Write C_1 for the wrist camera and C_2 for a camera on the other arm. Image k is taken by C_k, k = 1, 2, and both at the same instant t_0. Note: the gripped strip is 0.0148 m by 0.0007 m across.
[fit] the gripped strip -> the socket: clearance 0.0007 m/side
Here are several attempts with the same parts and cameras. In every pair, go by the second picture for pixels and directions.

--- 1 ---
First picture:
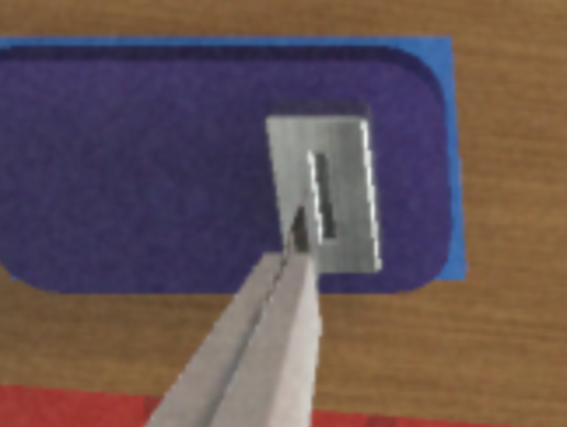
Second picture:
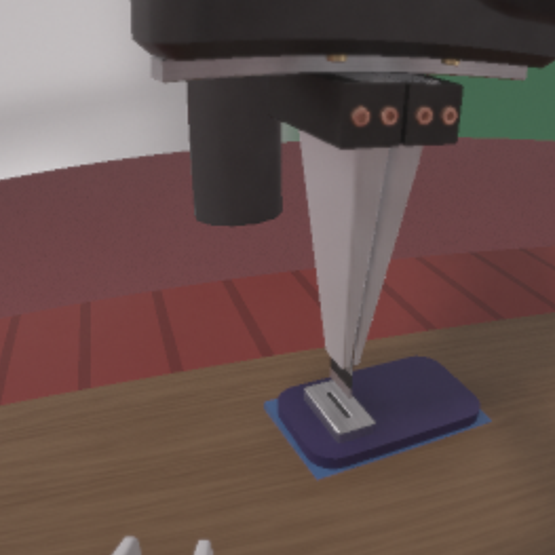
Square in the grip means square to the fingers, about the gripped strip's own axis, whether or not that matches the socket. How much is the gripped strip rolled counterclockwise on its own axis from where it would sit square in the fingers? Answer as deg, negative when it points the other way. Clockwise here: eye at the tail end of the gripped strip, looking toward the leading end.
0.0
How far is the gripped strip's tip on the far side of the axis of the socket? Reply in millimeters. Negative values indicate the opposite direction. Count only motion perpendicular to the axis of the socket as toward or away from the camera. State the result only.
0
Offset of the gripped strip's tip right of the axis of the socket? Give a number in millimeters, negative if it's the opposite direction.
0
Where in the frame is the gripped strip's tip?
(340, 387)
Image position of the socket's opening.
(338, 404)
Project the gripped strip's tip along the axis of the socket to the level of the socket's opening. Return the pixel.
(338, 404)
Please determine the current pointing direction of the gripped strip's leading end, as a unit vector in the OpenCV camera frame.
[-0.04, 0.79, 0.61]

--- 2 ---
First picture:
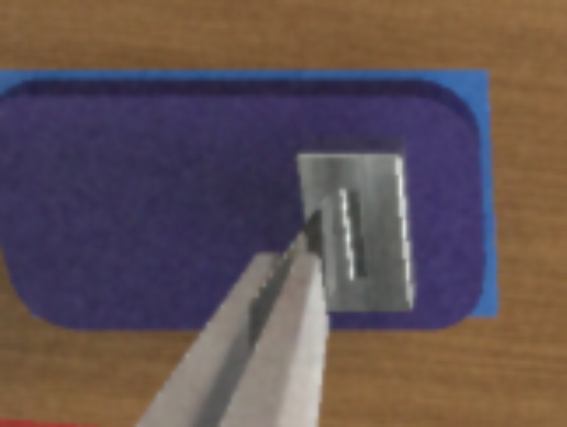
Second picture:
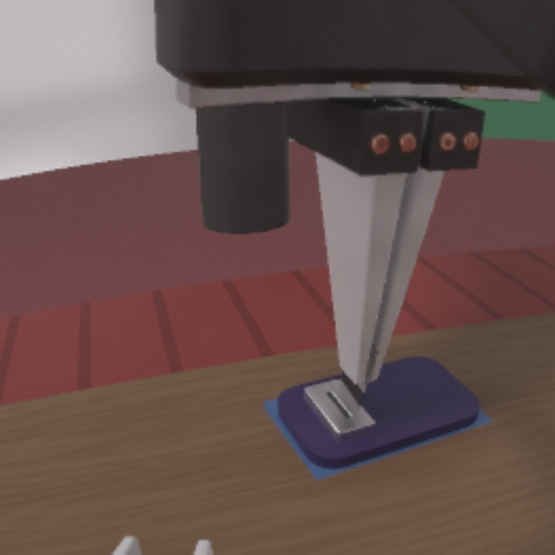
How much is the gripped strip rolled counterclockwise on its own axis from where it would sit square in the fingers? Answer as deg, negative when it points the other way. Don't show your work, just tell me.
-0.5
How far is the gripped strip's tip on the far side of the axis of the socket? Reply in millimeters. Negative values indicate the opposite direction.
1
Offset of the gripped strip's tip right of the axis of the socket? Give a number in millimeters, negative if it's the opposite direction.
3
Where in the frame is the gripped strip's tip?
(347, 399)
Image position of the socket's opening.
(338, 404)
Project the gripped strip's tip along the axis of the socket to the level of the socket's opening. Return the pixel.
(347, 402)
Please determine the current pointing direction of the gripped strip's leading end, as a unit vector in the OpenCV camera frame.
[-0.22, 0.73, 0.65]

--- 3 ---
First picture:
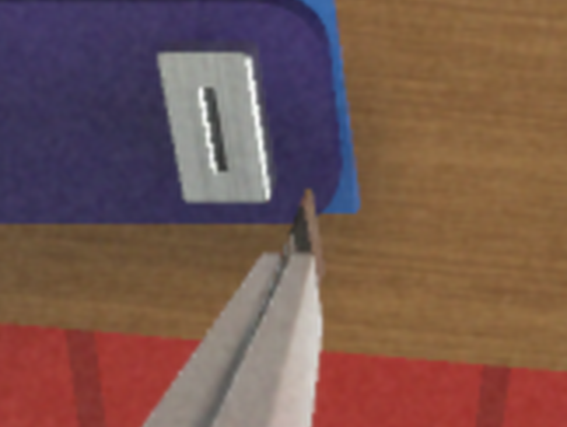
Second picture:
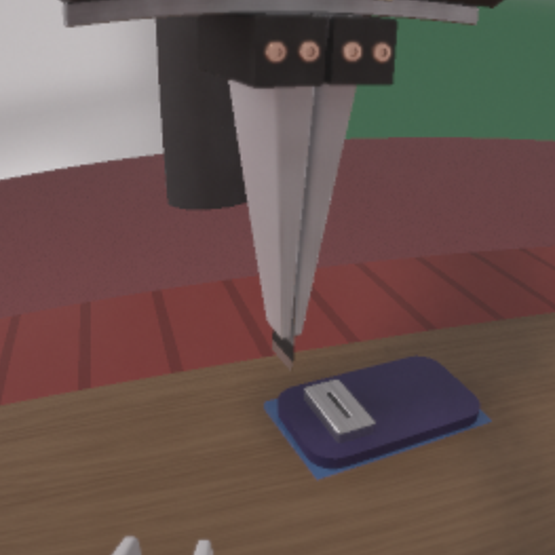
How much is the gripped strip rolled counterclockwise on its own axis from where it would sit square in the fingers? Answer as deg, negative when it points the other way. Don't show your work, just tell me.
1.7
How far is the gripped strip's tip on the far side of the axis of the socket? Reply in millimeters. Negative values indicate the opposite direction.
-8
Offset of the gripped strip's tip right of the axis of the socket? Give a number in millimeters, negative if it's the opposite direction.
-20
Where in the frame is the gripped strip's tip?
(282, 360)
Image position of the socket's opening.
(338, 404)
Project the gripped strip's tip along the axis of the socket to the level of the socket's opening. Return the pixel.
(282, 416)
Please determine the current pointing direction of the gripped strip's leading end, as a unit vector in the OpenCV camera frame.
[-0.05, 0.80, 0.59]

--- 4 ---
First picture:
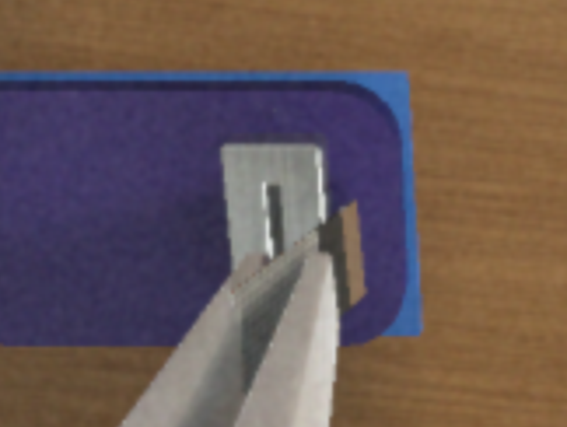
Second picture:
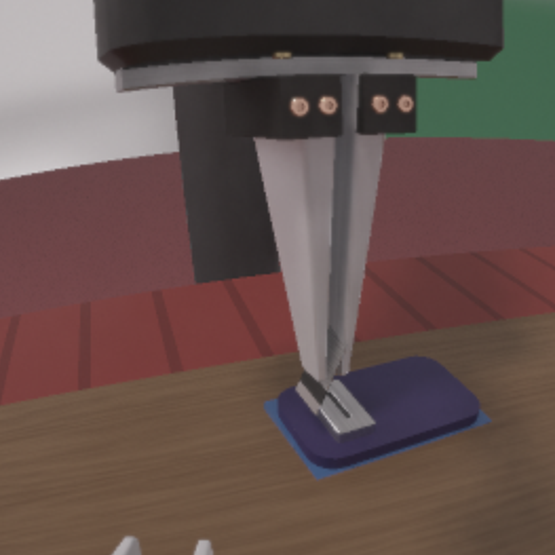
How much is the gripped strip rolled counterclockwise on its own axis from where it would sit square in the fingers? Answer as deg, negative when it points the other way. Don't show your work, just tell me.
2.9
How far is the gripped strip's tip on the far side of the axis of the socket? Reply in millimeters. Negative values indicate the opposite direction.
-7
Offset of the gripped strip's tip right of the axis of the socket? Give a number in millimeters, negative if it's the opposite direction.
-12
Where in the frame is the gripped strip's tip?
(306, 401)
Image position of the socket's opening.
(338, 404)
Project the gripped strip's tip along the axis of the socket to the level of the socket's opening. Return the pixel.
(305, 415)
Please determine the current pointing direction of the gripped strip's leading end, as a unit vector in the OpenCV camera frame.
[-0.36, 0.81, 0.47]
